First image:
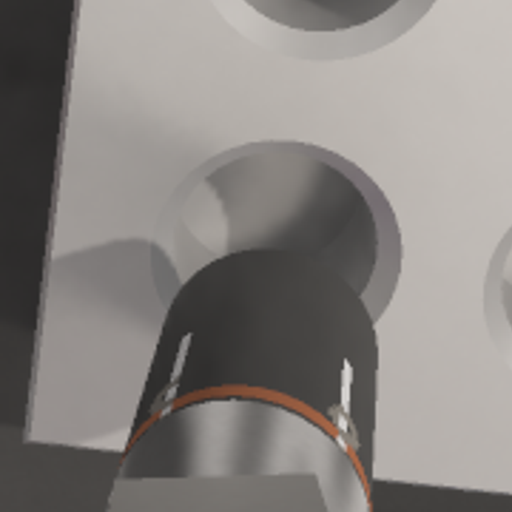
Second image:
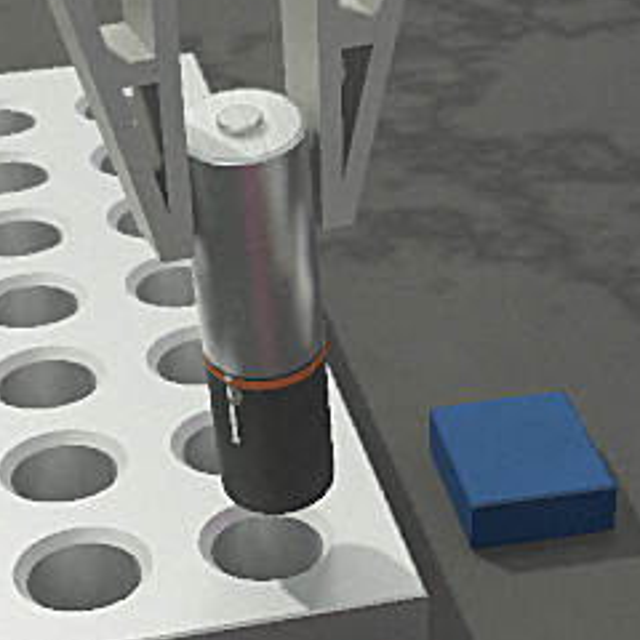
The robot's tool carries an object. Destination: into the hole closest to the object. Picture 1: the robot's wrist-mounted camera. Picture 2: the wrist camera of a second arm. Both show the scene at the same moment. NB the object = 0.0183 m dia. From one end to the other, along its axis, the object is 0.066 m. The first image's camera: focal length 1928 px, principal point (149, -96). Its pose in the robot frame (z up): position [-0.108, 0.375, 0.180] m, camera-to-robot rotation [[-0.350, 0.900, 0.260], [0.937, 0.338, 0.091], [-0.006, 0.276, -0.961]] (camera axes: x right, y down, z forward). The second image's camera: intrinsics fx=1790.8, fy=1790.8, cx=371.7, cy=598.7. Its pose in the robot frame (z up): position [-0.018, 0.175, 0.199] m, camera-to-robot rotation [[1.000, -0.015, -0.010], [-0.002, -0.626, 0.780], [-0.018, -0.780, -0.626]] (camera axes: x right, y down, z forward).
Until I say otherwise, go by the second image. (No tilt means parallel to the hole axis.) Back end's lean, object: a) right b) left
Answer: b
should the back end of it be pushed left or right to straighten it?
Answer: right
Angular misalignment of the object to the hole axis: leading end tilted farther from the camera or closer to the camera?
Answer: farther
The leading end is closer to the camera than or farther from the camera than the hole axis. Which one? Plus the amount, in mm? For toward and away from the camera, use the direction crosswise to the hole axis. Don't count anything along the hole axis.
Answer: 0.6 mm closer
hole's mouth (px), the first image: (276, 256)
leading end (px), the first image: (269, 349)
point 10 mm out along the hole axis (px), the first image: (283, 309)
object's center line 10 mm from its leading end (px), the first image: (260, 402)
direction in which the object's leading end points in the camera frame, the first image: [0.14, -0.20, 0.97]
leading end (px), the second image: (278, 476)
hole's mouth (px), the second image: (266, 538)
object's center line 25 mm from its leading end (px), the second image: (265, 355)
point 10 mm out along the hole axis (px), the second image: (263, 489)
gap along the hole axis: 12.7 mm
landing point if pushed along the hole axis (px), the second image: (282, 539)
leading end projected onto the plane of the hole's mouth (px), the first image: (261, 279)
